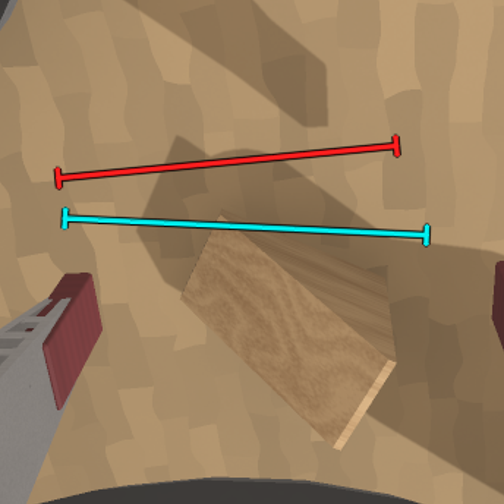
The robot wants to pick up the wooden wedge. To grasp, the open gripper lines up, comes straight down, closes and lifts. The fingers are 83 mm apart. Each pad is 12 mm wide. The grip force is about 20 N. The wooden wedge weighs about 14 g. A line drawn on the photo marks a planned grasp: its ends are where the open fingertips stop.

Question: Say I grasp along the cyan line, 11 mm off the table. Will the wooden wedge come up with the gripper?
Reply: No
